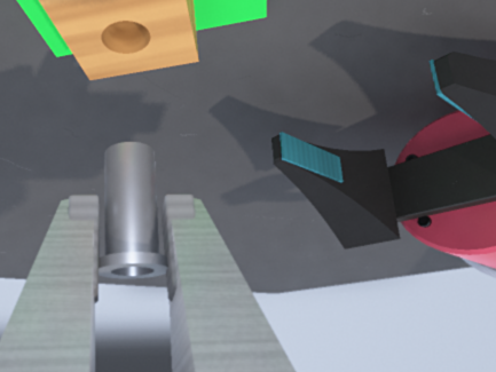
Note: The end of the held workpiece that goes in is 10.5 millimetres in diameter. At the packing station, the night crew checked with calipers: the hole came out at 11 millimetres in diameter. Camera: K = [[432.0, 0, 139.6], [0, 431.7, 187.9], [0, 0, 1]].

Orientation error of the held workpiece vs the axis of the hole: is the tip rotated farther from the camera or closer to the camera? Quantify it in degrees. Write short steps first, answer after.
Tip at [129, 153]
20 mm back along its center line: [132, 245]
If it were straight, that would be at [131, 246]
The difference has a component of 1.0 px closer to the camera
At about 1.1 px/mm, that's 1.0 / 1.1 = 0.9 mm
Its back end leans asin(0.9 / 20) = 3° that way, so its tip points farther from the camera
=> farther, 3°
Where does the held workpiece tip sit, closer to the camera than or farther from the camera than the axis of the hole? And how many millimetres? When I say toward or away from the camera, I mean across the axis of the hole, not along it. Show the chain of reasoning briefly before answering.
Tip at [129, 153], hole at [125, 38]
Gap along the axis ≈ 26.4 mm
Pushed straight in, it lands at [127, 50]
Its miss has a component of 12.3 px farther from the camera
Scale that way ≈ 2.87 px/mm
Offset = 12.3 / 2.87 = 4.3 mm
=> farther, 4.3 mm
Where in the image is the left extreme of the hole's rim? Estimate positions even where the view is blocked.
[101, 38]
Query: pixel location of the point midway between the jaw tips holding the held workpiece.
[131, 204]
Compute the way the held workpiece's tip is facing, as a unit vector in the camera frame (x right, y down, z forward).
[-0.03, -0.92, 0.38]
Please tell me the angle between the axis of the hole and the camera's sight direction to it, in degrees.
51°
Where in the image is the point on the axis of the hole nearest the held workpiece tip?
[127, 144]
